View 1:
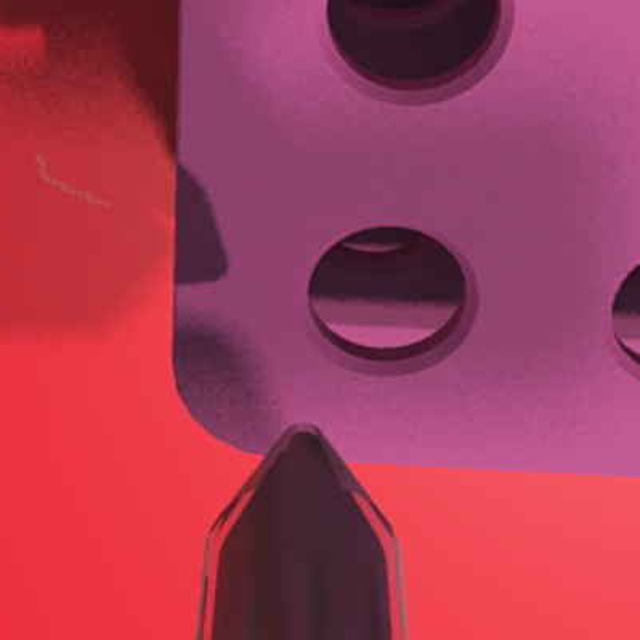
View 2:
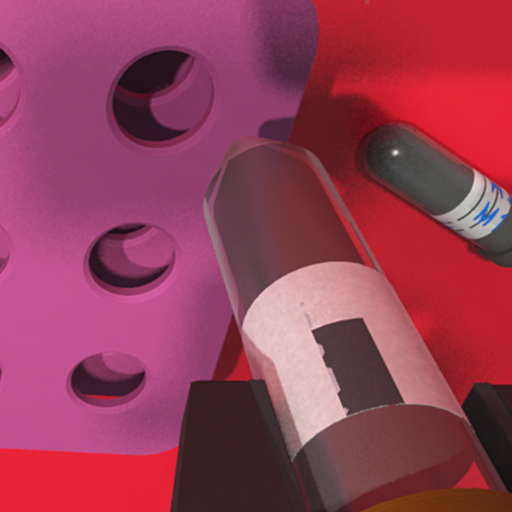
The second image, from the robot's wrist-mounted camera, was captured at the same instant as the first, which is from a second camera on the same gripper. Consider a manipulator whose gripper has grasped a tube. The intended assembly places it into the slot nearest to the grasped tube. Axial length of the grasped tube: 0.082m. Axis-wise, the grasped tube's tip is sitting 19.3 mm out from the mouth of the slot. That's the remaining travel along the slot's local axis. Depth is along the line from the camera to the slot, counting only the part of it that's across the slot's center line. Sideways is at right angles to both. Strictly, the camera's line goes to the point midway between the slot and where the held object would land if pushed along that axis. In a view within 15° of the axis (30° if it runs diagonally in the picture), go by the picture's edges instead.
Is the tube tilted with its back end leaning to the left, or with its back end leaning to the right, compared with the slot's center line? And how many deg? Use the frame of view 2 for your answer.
0°
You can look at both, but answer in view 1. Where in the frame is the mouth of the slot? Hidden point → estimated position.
x=387, y=301
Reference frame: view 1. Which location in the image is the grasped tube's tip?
x=303, y=440
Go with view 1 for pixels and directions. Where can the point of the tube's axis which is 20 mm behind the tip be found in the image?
x=301, y=612
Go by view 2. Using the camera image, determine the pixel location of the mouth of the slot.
x=163, y=104
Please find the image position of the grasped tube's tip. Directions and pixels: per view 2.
x=242, y=147
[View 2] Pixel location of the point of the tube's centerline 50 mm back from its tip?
x=344, y=386
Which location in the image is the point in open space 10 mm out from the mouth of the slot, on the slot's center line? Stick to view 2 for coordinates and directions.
x=171, y=131
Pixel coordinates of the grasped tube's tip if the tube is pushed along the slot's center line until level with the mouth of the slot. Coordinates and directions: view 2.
x=219, y=91
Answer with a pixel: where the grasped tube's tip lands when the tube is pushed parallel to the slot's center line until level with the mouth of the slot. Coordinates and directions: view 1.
x=303, y=318
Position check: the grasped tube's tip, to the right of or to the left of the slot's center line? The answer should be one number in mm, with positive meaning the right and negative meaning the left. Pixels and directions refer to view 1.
-9.0
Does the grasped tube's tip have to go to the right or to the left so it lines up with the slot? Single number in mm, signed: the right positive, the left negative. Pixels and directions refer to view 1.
+9.0
